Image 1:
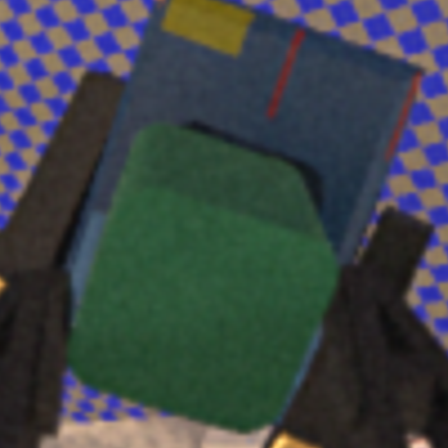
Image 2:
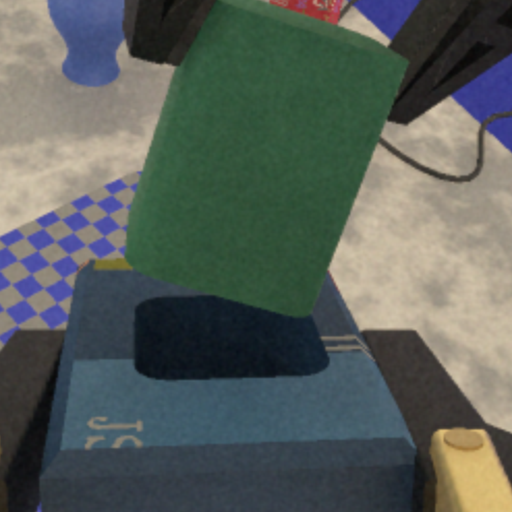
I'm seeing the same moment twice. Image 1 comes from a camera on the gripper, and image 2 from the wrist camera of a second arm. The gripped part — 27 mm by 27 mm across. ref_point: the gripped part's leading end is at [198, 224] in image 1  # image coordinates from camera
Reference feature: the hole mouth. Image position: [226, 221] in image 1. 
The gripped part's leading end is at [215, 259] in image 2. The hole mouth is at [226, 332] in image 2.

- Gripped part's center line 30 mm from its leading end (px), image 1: [200, 297]
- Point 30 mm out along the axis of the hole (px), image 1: [168, 261]
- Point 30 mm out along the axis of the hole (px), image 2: [228, 137]
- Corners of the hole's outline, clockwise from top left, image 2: [134, 297], [302, 293], [336, 375], [133, 381]
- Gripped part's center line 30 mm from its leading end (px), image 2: [283, 65]
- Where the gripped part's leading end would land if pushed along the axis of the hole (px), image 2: [214, 330]
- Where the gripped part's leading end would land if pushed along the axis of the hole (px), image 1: [218, 211]
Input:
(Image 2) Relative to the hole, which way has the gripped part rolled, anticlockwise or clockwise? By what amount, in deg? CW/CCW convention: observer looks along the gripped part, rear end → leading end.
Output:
Clockwise, 0.7 deg
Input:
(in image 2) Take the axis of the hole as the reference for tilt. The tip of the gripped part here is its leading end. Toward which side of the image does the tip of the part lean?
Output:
Left
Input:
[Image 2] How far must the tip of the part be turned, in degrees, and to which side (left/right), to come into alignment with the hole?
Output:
17.8 degrees, right
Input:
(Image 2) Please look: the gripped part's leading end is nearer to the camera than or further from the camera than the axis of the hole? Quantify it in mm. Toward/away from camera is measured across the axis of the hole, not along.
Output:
Further, 0.8 mm
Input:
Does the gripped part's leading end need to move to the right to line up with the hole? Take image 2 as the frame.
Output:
Yes
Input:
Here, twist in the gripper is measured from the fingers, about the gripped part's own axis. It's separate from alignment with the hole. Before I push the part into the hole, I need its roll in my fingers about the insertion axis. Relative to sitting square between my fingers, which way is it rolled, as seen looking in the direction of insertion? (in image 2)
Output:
Clockwise
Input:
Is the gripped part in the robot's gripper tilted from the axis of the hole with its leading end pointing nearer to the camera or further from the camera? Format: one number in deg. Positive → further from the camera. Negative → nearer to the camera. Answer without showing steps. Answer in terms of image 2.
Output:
-1.2
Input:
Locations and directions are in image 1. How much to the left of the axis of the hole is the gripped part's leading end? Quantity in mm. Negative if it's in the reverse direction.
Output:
1.3
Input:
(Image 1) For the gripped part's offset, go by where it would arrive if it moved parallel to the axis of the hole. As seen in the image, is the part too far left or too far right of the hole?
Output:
Too far left
